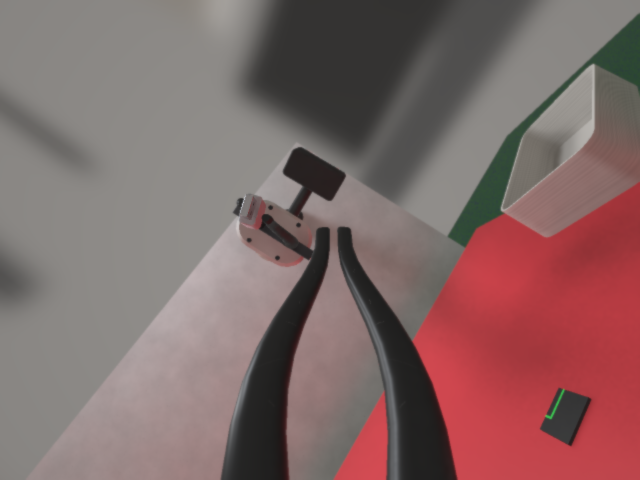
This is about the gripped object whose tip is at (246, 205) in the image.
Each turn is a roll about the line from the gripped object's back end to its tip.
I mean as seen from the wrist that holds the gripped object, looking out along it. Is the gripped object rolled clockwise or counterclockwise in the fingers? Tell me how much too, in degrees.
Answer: clockwise, 16 deg
